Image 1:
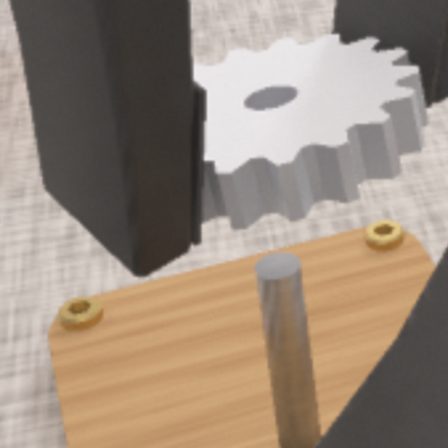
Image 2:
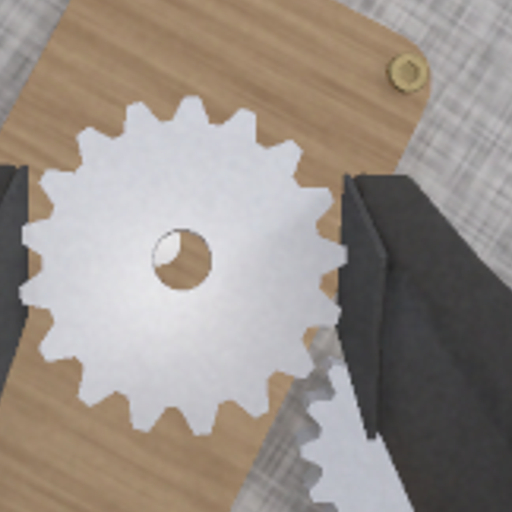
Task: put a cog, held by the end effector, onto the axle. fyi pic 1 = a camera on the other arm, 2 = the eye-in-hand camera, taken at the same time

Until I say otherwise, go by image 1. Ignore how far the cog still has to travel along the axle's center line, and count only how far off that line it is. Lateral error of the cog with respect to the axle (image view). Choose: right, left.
Right
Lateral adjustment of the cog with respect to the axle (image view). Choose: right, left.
Left
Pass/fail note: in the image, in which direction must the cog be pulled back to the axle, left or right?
Left
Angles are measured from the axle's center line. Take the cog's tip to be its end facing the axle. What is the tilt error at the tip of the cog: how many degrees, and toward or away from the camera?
4° toward the camera
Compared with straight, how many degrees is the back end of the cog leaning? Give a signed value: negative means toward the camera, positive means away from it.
+4°
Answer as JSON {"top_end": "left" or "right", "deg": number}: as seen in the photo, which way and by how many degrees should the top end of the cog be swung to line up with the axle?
{"top_end": "right", "deg": 6}
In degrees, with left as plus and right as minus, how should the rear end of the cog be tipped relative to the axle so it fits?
-6°
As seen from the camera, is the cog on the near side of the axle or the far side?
far
